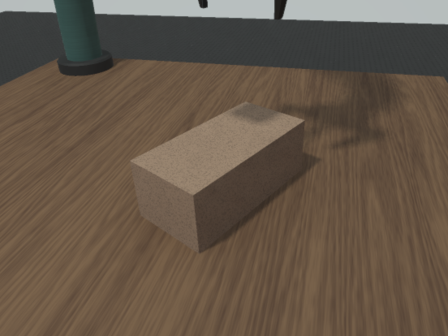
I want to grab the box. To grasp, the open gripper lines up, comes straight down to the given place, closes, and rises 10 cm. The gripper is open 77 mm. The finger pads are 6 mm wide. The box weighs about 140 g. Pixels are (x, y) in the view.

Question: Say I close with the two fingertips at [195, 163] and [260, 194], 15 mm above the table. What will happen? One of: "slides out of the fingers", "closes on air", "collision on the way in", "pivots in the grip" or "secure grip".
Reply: secure grip
